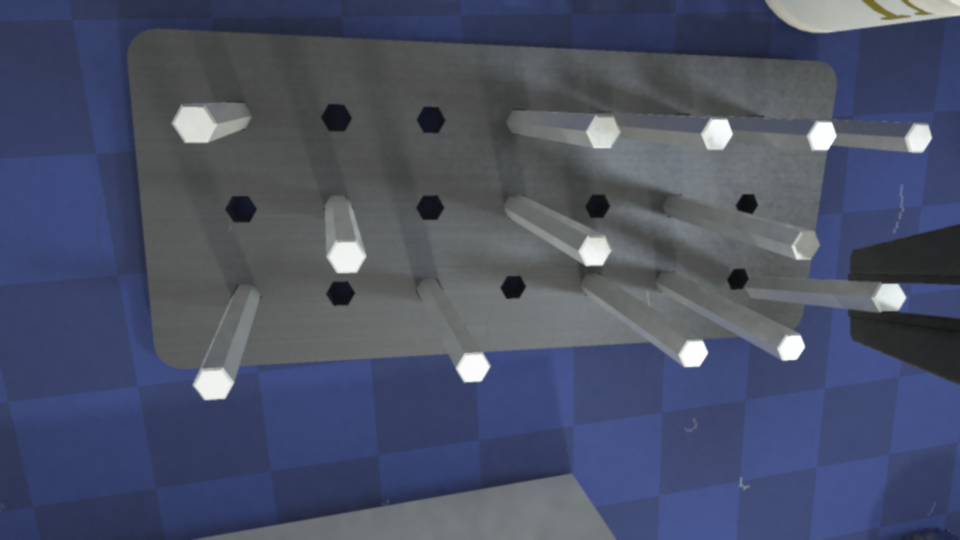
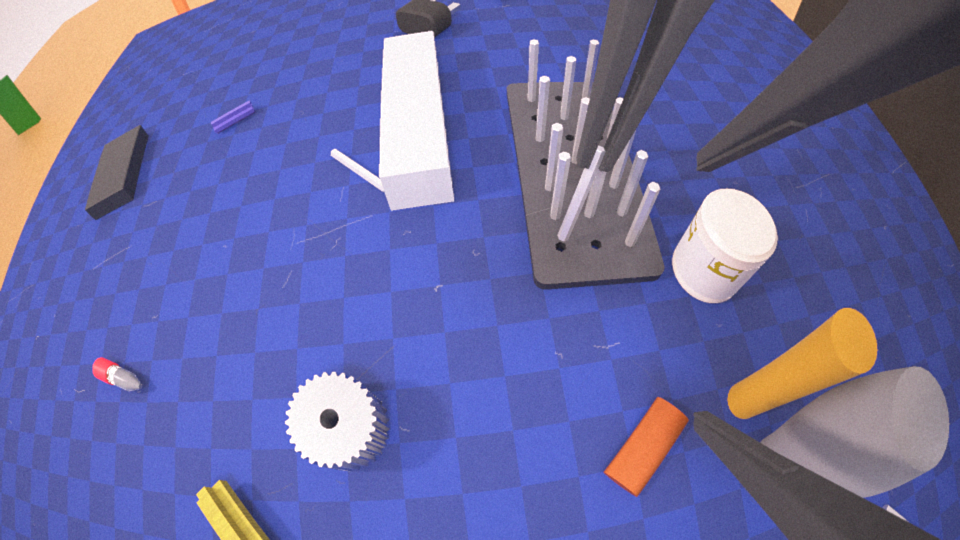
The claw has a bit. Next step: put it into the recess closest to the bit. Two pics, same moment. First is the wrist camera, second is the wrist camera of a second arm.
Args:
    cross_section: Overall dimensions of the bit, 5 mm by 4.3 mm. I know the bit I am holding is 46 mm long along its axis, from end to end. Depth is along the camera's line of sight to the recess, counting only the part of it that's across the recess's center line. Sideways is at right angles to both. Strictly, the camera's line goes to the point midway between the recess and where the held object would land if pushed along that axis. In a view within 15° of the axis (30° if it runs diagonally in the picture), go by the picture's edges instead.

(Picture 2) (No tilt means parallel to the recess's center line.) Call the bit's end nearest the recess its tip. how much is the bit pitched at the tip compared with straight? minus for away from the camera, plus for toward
+17.2°

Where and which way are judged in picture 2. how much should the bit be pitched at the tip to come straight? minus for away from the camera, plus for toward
-17.2°

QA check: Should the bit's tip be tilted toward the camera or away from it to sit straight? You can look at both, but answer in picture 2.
The tip should be tilted 17.2° away from the camera.

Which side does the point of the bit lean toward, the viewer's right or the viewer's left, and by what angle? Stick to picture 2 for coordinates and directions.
The viewer's left, 8.6°

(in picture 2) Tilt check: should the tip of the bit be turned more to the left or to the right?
right
